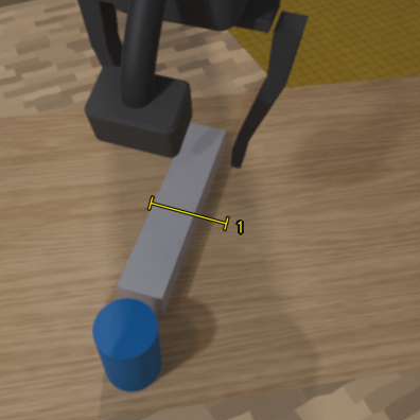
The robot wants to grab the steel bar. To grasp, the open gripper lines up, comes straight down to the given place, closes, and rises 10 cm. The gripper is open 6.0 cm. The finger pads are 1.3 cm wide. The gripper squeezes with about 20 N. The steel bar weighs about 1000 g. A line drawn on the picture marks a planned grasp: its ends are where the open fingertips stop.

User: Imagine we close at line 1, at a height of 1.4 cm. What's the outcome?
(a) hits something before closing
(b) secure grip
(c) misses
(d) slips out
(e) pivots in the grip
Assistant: b
